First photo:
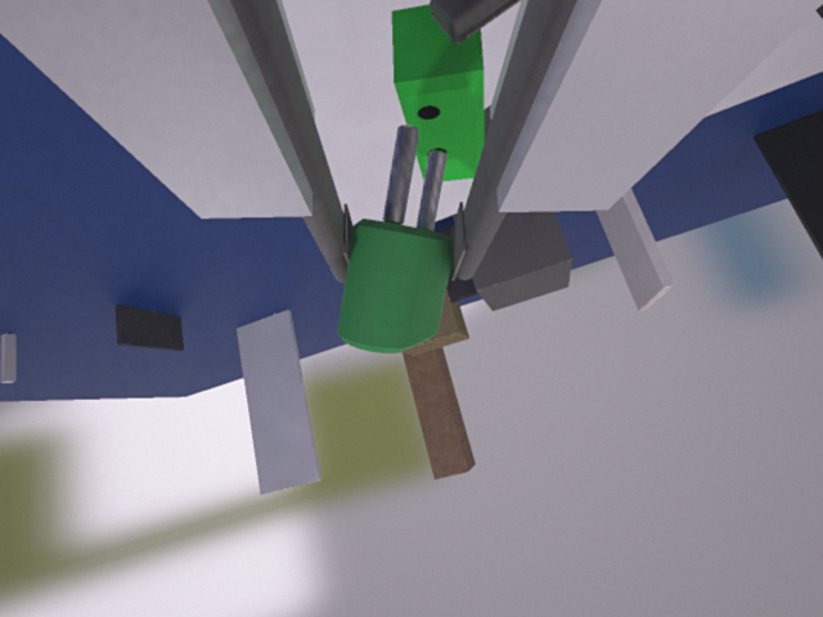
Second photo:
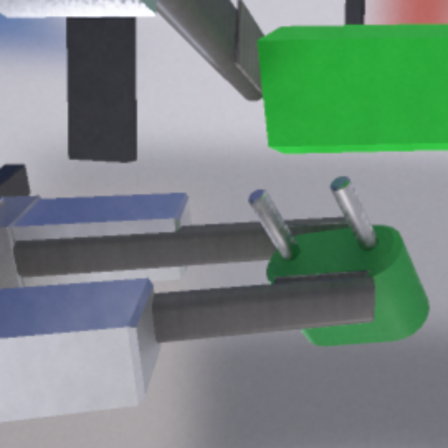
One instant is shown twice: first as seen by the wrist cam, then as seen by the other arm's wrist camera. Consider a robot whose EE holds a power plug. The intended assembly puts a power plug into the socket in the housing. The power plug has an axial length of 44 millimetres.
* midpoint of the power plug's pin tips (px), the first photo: [425, 140]
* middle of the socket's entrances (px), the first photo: [433, 134]
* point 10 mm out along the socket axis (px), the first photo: [435, 170]
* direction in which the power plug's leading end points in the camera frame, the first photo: [0.17, -0.97, -0.14]
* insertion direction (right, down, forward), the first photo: [-0.03, -0.98, 0.18]
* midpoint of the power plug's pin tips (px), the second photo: [296, 188]
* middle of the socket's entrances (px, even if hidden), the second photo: [377, 133]
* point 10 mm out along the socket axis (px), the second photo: [379, 179]
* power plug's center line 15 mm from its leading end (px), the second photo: [323, 238]
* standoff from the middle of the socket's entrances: 12 mm
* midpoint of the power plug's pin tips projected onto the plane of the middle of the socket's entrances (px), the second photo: [292, 135]
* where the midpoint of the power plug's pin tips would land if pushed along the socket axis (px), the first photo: [423, 92]
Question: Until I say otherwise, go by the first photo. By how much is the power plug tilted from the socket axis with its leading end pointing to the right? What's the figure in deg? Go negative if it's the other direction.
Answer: +13.3
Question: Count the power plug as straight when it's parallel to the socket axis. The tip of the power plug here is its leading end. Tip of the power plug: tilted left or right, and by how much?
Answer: Right by 13.3°
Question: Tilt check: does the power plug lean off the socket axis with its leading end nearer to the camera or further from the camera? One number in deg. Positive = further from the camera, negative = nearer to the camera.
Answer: -18.0
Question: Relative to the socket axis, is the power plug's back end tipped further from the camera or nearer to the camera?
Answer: further
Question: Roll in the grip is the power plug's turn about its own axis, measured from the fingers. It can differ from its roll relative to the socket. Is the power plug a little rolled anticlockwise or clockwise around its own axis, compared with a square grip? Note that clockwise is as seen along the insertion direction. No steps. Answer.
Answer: anticlockwise
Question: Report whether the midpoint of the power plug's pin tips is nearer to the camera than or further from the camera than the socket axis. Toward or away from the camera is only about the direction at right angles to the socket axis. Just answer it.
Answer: nearer
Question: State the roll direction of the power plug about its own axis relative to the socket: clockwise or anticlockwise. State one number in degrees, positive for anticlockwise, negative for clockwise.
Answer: +10.9
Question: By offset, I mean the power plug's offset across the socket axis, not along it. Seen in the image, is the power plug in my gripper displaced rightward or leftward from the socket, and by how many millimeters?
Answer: Leftward, 2 mm
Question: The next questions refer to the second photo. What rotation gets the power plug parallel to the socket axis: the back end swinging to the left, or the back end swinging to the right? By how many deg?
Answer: 17.9° left
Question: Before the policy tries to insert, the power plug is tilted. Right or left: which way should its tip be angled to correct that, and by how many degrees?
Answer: Right, 17.9 degrees
